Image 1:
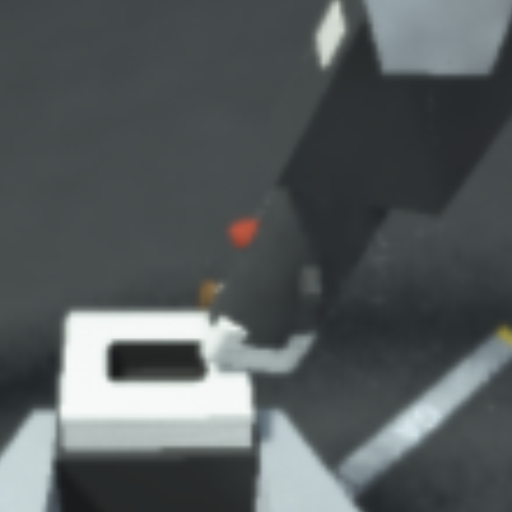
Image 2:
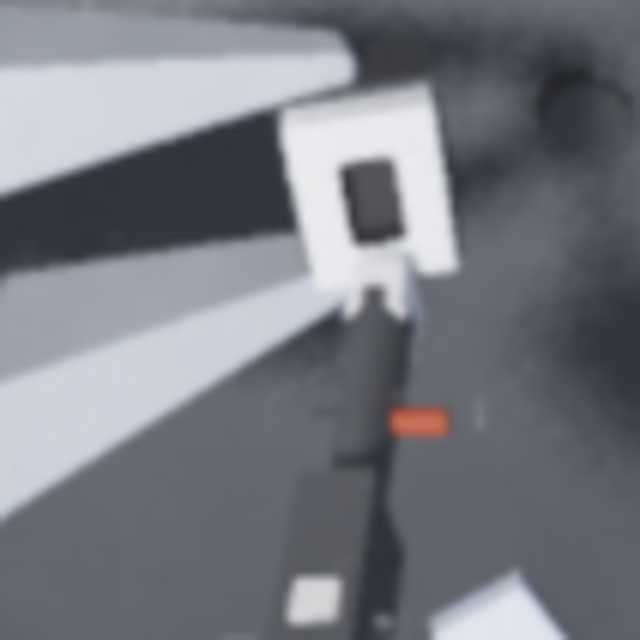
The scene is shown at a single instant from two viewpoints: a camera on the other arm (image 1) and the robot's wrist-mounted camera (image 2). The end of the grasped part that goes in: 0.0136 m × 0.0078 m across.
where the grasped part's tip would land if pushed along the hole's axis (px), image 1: x=245, y=358
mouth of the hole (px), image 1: x=156, y=360
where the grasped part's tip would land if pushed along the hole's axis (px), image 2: x=388, y=278
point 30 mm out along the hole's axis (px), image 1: x=155, y=190
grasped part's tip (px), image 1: x=246, y=346
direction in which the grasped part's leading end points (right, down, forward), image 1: [-0.28, 0.60, 0.75]
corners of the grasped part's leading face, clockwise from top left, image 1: x=202, y=318, x=286, y=330, x=290, y=373, x=203, y=362

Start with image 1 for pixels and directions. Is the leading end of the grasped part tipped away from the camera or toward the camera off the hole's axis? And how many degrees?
away, 12 degrees

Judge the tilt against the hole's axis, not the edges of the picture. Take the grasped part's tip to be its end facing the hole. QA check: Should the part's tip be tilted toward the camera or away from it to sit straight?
The tip should be tilted 12° toward the camera.
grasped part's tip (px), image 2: x=389, y=286
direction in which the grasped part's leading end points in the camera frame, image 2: [0.12, -0.80, 0.59]
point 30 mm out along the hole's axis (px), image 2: x=387, y=317

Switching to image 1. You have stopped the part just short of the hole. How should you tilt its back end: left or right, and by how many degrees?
Left, 16°

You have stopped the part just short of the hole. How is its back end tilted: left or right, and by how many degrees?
Right, 16°
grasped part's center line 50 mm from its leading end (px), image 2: x=342, y=590
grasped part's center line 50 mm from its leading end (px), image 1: x=395, y=102
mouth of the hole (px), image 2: x=372, y=202
